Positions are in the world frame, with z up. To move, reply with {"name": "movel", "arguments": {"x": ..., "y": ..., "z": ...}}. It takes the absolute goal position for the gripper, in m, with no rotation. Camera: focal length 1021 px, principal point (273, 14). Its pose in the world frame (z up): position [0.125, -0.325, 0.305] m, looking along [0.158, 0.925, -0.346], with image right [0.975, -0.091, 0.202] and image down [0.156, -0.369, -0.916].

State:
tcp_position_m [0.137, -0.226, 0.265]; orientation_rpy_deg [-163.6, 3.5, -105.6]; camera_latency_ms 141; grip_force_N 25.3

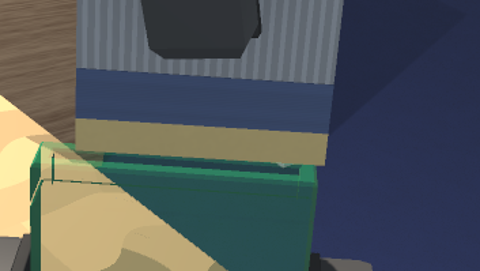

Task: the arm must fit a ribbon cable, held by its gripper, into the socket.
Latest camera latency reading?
141 ms
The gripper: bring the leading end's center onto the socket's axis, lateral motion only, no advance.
{"name": "movel", "arguments": {"x": 0.135, "y": -0.220, "z": 0.265}}
